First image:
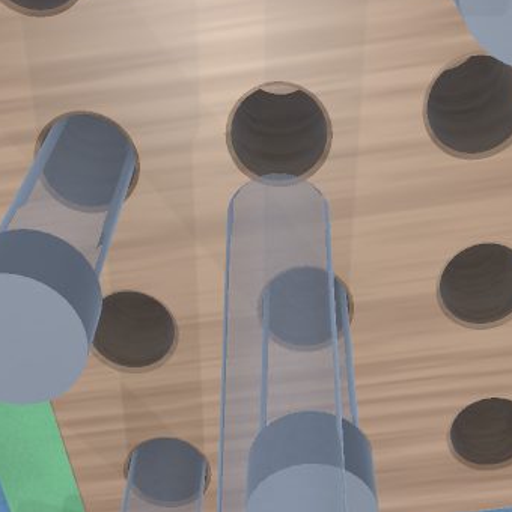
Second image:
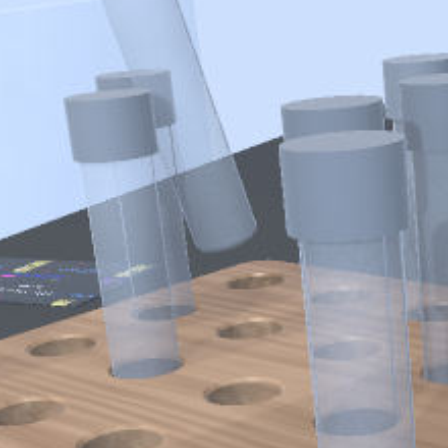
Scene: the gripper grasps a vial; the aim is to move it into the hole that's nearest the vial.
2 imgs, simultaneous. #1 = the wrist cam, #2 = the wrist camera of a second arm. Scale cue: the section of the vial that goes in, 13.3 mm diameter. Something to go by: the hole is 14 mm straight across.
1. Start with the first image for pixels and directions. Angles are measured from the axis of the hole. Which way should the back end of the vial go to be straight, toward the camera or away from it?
Toward the camera, by 16°.
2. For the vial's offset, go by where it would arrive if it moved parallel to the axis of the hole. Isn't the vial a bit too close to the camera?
No
